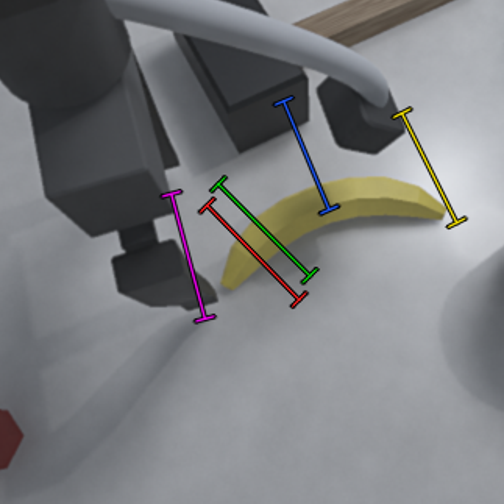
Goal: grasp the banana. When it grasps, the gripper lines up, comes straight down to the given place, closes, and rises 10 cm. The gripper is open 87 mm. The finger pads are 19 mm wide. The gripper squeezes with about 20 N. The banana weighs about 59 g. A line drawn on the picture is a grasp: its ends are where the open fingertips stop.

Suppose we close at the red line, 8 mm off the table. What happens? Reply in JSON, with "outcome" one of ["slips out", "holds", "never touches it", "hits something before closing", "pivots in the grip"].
{"outcome": "holds"}
